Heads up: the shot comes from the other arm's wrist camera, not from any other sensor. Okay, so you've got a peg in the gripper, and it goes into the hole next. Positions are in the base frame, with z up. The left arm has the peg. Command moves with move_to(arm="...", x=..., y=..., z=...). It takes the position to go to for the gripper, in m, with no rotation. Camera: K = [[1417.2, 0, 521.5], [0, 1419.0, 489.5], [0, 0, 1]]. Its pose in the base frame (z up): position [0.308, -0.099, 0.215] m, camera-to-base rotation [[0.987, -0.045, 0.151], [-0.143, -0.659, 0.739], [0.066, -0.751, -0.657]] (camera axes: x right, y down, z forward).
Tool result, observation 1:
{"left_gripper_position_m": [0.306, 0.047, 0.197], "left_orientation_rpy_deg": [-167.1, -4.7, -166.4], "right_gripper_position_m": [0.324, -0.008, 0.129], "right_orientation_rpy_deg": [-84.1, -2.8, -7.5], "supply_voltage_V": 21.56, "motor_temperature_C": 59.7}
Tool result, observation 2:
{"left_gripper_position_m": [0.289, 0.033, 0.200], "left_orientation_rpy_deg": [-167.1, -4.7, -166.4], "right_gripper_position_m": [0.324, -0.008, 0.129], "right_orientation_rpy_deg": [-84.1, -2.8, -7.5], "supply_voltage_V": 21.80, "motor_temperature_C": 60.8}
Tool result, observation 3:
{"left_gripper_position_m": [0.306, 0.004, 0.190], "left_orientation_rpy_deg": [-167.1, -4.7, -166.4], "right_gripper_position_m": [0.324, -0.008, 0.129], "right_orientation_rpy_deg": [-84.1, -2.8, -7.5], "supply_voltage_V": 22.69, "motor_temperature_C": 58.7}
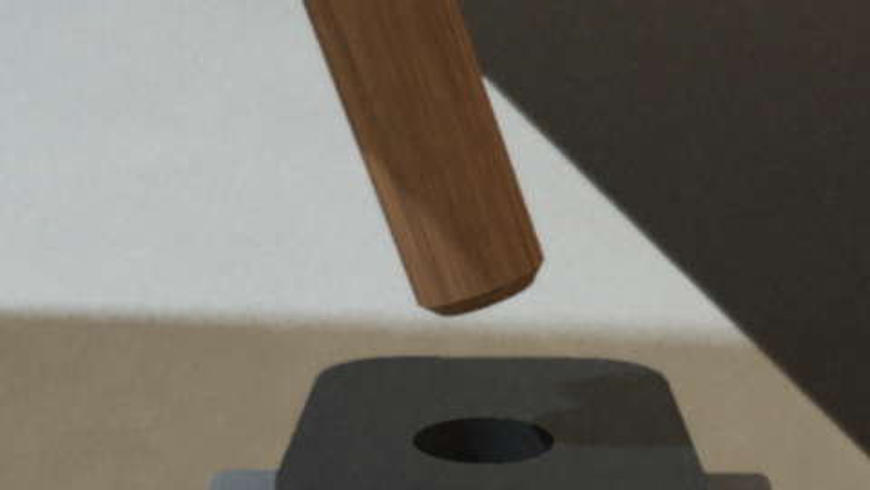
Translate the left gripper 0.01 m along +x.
move_to(arm="left", x=0.316, y=0.004, z=0.190)
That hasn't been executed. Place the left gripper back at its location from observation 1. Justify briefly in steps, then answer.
Now at [0.306, 0.004, 0.190]
Move by [0.000, 0.043, 0.007]
x: 0.306 + 0.000 = 0.306
y: 0.004 + 0.043 = 0.047
z: 0.190 + 0.007 = 0.197
So: move_to(arm="left", x=0.306, y=0.047, z=0.197)
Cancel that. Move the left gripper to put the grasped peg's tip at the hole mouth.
move_to(arm="left", x=0.306, y=0.000, z=0.179)
